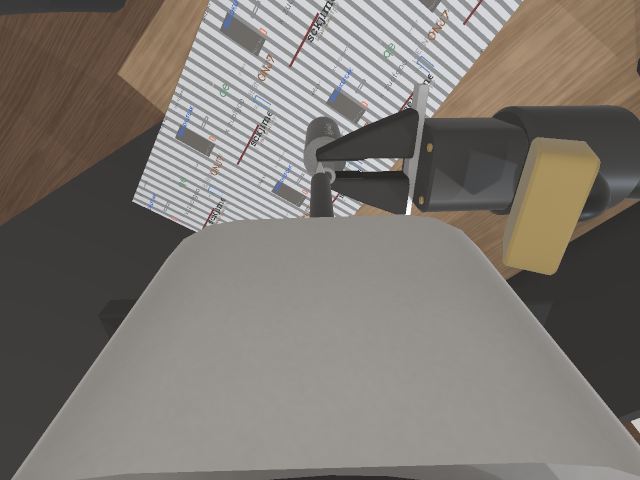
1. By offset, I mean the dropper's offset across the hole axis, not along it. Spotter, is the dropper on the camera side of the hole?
Yes

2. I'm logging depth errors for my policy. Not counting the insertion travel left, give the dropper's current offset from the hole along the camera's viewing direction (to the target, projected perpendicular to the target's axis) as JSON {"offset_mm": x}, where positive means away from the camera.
{"offset_mm": -16}

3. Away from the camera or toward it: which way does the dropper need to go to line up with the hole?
away

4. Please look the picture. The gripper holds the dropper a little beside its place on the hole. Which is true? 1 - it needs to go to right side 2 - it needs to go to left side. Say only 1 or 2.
1

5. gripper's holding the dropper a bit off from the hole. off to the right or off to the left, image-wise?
to the left
